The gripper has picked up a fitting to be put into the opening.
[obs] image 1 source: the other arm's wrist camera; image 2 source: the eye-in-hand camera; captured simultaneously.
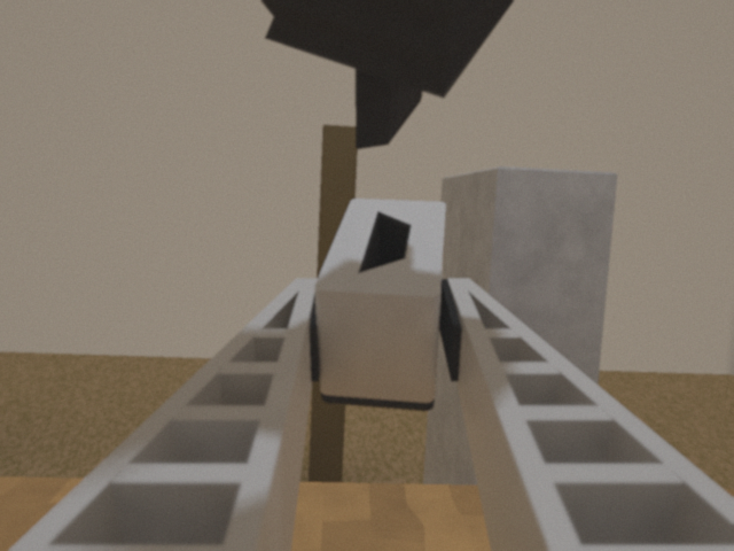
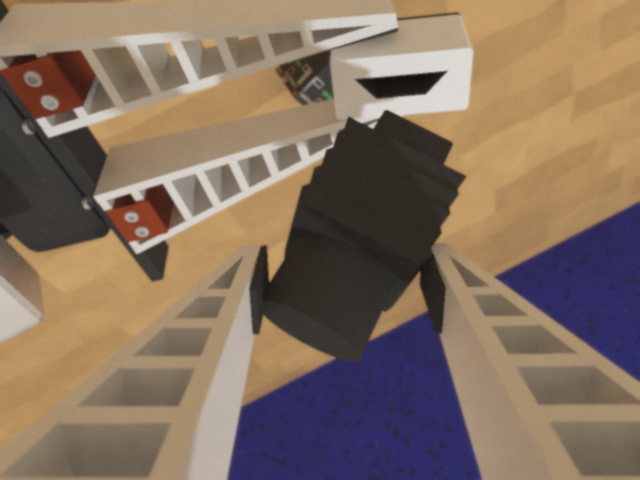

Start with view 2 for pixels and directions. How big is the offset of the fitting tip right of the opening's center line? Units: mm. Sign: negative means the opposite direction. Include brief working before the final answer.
Tip at (417, 130), opening at (401, 86)
Gap along the axis ≈ 22.6 mm
Pushed straight in, it lands at (409, 87)
Its miss has a component of 8.6 px right
Scale that way ≈ 3.31 px/mm
Offset = 8.6 / 3.31 = 2.6 mm
Answer: 2.6
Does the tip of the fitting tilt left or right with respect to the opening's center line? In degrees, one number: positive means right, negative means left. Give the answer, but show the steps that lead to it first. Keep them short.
Tip at (417, 130)
50 mm back along its center line: (343, 266)
If it were straight, that would be at (439, 266)
The difference has a component of 96.3 px left
At about 4.46 px/mm, that's 96.3 / 4.46 = 21.6 mm
Its tail end leans asin(21.6 / 50) = 26° that way, so its tip points right
Answer: 26
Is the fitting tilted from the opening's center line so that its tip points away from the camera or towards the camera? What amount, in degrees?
towards, 1 degree
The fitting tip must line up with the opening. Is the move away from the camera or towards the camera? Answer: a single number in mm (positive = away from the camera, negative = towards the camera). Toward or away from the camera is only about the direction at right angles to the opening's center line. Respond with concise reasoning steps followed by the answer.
View 2: tip at (417, 130), opening at (401, 86)
View 1: tip at (394, 119), opening at (388, 239)
Let g be the gap along the axis, d the offset away from view 2's camera, and s the offset to the right in view 2
s ≈ 2.6 mm
In view 2 it looks 12.7 mm out along the axis: 0.52 g + 0.85 d - 0.01 s = 12.7
In view 1 it looks 21.6 mm out along the axis: 0.91 g + 0.01 d + 0.42 s = 21.6
Solving: g = 22.5 mm, d = 1.2 mm
Answer: -1.2
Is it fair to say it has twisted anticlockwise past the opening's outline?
No
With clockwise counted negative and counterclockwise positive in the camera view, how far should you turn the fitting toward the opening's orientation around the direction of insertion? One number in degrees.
+20°
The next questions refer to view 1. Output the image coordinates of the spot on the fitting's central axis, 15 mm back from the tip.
(398, 45)
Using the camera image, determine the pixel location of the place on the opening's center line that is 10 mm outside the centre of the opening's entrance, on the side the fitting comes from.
(388, 190)
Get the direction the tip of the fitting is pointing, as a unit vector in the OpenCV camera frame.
[-0.01, 0.59, 0.81]
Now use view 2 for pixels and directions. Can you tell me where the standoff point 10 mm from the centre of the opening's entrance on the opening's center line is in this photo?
(403, 104)
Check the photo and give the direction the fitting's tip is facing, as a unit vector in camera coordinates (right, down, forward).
[0.44, -0.73, 0.52]
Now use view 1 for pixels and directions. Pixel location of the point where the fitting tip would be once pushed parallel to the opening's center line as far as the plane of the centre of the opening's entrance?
(393, 234)
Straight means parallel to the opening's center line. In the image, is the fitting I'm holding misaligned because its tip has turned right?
No
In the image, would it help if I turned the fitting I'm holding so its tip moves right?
Yes
